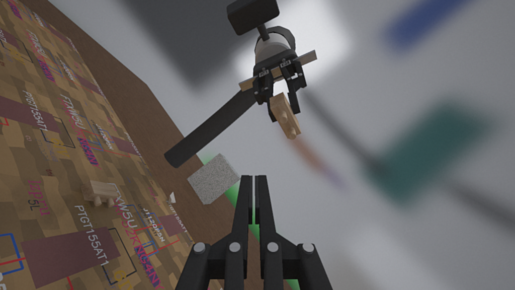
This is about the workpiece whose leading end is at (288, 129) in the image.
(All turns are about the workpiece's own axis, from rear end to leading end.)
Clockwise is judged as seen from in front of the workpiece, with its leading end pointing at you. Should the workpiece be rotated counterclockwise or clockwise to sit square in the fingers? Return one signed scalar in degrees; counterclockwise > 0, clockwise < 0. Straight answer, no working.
-5
